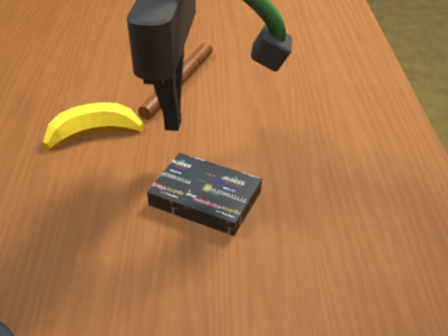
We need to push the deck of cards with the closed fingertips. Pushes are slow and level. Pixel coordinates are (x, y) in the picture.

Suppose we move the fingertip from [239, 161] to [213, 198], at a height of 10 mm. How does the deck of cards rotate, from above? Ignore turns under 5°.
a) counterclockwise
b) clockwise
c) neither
b
